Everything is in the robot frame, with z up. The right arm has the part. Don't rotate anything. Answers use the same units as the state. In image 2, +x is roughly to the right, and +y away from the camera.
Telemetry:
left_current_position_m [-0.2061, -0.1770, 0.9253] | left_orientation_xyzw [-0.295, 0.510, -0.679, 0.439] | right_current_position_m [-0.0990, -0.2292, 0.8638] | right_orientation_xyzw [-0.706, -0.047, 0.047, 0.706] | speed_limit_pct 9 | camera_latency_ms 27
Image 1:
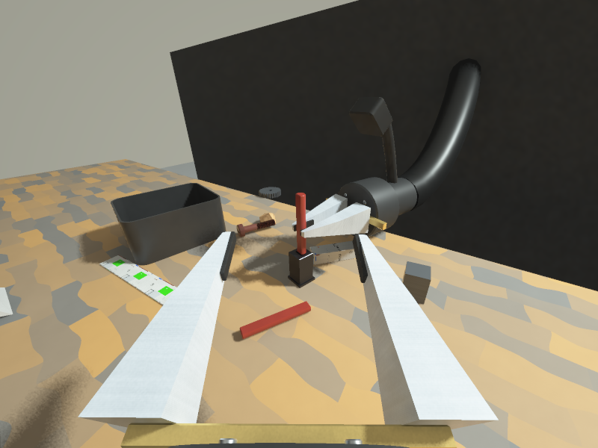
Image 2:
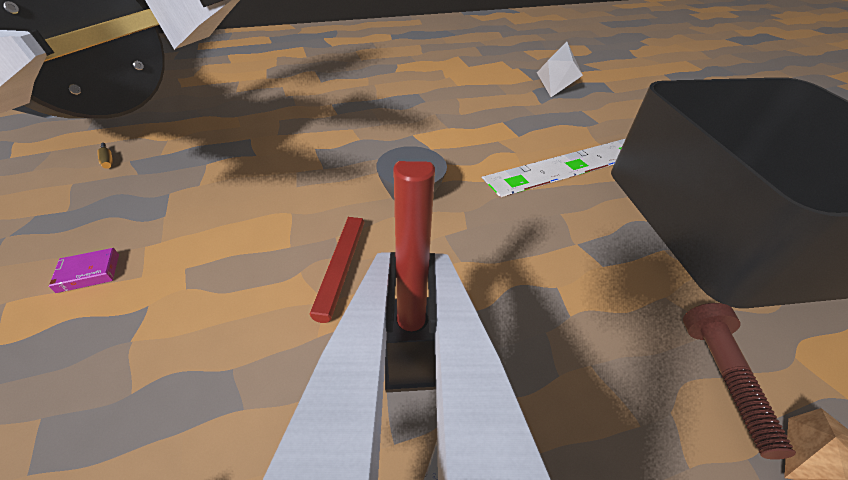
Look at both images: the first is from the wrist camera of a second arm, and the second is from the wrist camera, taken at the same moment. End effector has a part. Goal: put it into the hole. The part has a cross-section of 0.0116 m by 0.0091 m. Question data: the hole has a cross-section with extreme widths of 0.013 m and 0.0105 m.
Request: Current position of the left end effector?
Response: [-0.2061, -0.1770, 0.9253]
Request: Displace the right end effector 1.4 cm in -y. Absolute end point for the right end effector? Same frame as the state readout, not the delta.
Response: [-0.0990, -0.2432, 0.8638]
